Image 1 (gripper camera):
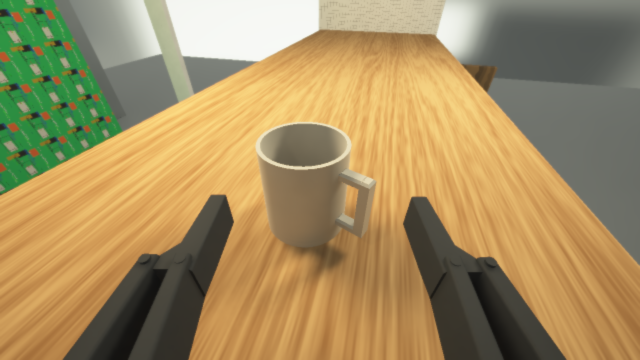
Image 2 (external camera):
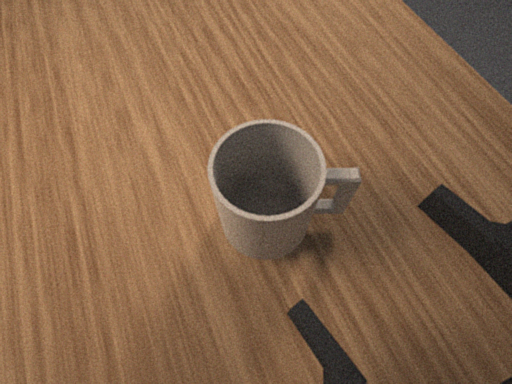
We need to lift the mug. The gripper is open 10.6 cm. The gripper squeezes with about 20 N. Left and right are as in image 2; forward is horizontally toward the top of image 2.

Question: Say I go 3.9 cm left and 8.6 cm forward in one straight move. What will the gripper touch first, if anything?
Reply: The mug
